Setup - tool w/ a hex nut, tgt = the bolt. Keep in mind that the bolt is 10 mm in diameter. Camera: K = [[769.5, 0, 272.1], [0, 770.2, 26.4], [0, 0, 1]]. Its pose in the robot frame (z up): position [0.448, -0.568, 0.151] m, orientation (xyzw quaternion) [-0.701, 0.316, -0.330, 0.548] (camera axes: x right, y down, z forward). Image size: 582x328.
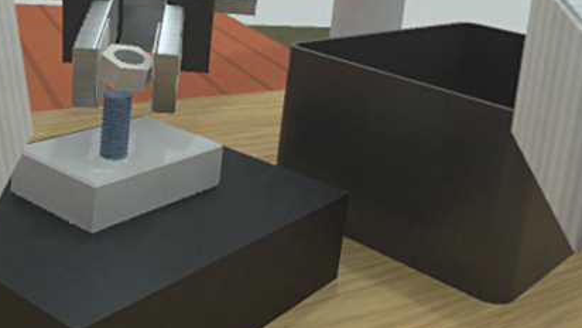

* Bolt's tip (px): (118, 93)
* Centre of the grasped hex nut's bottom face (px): (123, 78)
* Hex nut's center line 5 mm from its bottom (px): (127, 66)
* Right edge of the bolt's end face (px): (132, 94)
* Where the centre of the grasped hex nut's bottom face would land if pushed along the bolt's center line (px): (122, 93)
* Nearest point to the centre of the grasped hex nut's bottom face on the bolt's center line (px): (119, 78)

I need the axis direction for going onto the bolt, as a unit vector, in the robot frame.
[0.00, 0.00, -1.00]

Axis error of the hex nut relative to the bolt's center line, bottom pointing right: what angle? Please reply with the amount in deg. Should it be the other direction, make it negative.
-8

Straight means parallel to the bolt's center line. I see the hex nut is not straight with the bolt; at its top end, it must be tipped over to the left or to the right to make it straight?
It must be tipped to the left.

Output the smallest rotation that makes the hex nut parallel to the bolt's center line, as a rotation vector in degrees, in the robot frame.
[-15, 3, 0]

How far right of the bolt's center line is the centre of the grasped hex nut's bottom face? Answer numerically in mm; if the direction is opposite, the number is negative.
1.4

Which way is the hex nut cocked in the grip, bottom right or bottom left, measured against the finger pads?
Left

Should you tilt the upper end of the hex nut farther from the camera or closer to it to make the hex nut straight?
farther

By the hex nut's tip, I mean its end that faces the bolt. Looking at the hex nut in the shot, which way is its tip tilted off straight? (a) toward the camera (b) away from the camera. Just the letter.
b
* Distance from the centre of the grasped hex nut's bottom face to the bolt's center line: 1.5 mm
